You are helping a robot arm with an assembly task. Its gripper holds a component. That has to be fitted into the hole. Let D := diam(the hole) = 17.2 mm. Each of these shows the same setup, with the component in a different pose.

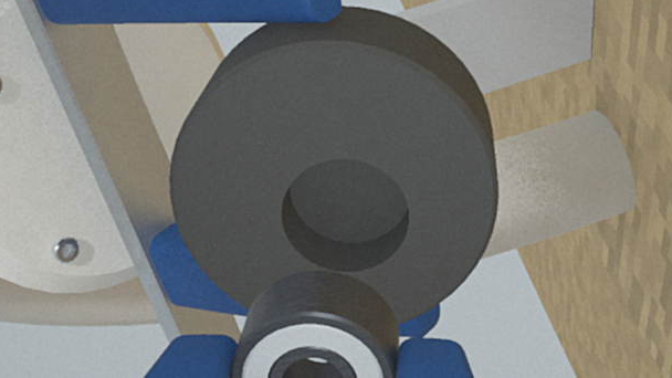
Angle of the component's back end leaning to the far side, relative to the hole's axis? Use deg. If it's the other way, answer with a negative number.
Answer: 0

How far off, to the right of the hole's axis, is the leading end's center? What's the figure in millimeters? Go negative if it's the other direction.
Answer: 0.0

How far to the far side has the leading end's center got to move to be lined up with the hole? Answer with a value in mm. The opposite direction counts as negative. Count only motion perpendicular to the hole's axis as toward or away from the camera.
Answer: 0.0
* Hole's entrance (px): [345, 216]
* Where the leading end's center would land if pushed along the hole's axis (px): [345, 216]
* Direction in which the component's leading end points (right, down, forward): [0.00, -0.36, 0.93]
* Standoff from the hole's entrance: 26.8 mm

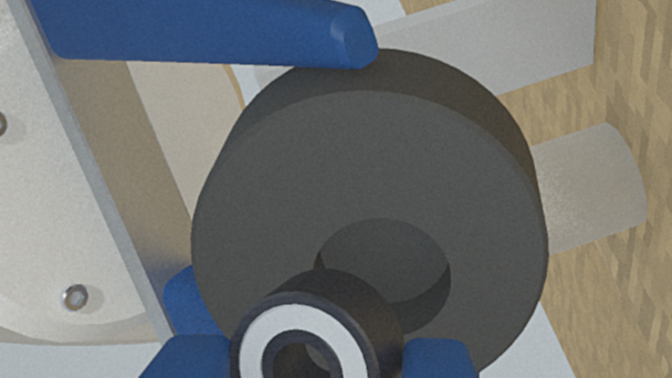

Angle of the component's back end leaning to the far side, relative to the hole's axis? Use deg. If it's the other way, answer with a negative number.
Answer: -11

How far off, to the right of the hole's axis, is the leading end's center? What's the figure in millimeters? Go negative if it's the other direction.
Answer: -4.6

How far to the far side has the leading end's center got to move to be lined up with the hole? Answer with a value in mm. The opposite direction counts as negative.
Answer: 0.5
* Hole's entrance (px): [381, 279]
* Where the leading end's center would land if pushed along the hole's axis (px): [345, 270]
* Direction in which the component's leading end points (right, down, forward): [0.29, -0.12, 0.95]
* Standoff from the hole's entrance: 14.8 mm

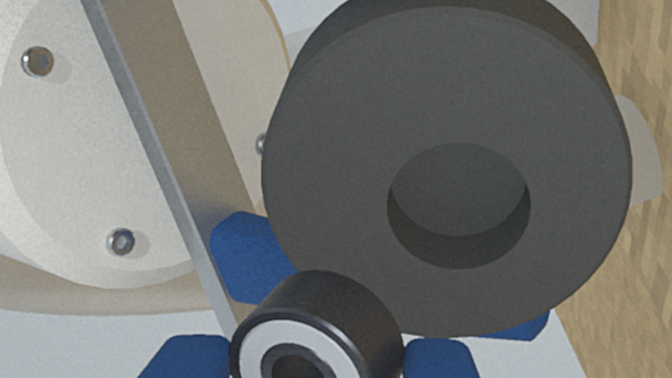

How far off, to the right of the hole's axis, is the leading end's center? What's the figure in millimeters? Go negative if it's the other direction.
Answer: -13.0

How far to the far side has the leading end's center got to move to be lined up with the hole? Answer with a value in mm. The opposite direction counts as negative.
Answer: -9.5
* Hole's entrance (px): [458, 207]
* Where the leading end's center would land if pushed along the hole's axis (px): [345, 267]
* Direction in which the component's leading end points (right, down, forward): [0.34, -0.33, 0.88]
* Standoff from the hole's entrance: 14.1 mm

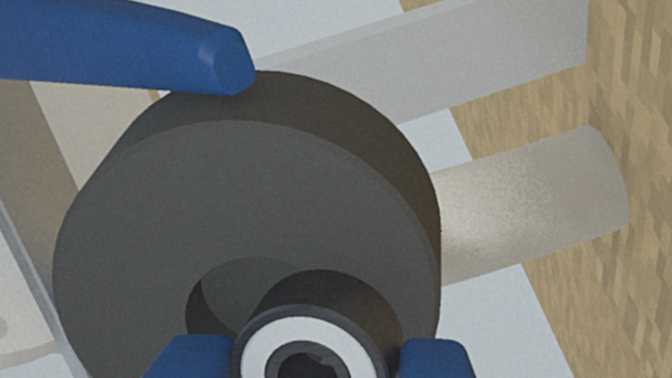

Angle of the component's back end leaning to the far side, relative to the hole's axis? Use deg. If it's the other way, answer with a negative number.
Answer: -2

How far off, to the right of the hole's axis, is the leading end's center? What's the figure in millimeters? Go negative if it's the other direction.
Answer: 7.8

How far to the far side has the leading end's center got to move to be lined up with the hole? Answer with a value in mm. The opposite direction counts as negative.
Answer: 3.3
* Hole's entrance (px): [260, 322]
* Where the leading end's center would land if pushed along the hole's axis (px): [333, 312]
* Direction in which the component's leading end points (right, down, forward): [0.15, -0.28, 0.95]
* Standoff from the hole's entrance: 5.0 mm

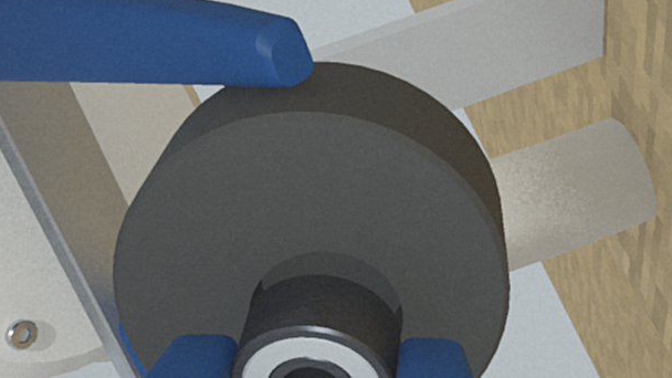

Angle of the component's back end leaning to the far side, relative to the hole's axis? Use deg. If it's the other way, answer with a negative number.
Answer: 9

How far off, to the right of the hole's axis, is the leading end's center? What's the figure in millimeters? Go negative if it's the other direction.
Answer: 0.0

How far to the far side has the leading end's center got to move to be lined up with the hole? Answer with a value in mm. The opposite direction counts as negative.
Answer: 0.1
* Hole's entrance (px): [326, 318]
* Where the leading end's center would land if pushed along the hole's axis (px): [326, 318]
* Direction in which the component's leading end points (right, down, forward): [0.04, -0.50, 0.87]
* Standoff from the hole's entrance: 3.0 mm

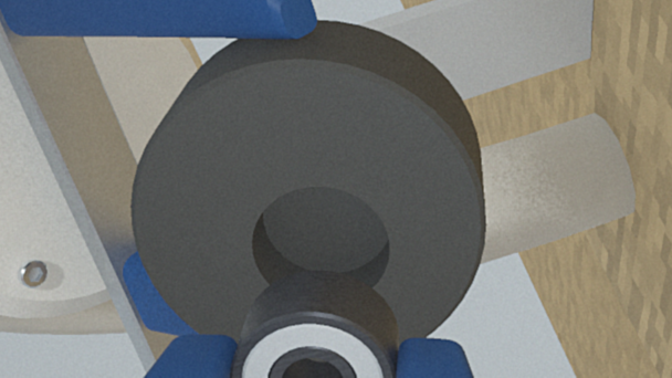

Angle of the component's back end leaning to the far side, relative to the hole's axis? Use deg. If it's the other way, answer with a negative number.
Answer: 0

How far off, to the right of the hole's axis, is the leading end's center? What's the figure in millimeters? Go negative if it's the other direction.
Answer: 2.2

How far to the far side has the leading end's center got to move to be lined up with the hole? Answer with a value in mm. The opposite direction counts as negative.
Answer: -0.5
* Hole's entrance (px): [320, 248]
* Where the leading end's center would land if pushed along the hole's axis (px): [337, 255]
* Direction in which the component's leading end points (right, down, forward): [0.00, -0.36, 0.93]
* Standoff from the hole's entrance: 17.0 mm

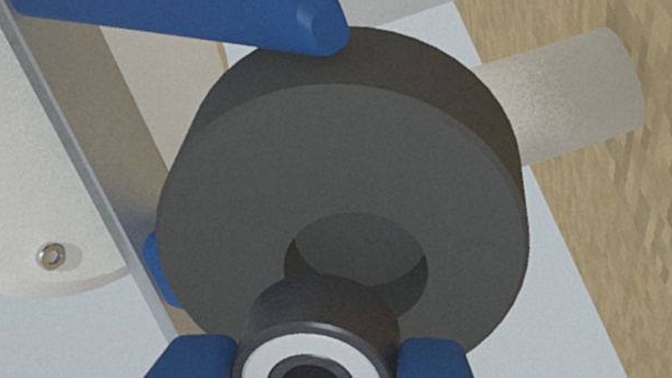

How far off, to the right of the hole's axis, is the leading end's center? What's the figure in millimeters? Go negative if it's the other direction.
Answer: -2.6
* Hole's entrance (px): [356, 271]
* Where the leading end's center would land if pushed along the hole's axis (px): [334, 270]
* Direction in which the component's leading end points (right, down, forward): [0.04, -0.46, 0.89]
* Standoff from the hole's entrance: 11.1 mm

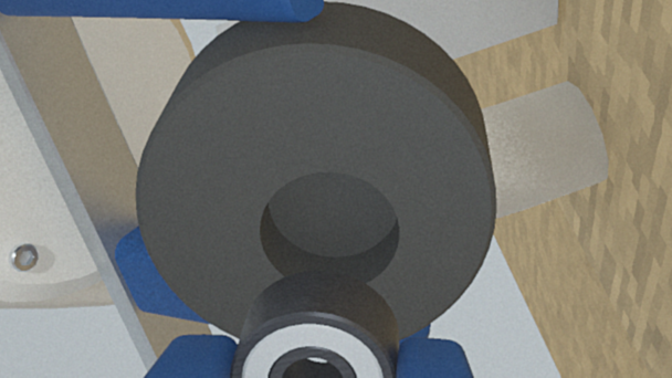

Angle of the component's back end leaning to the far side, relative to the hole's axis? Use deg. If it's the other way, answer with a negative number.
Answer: -2

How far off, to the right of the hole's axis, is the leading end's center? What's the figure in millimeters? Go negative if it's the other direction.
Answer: 0.7

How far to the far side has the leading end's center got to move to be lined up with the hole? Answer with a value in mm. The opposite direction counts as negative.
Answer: -2.7
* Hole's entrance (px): [329, 233]
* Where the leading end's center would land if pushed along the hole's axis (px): [332, 252]
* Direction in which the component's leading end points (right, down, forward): [0.00, -0.36, 0.93]
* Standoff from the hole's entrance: 16.6 mm
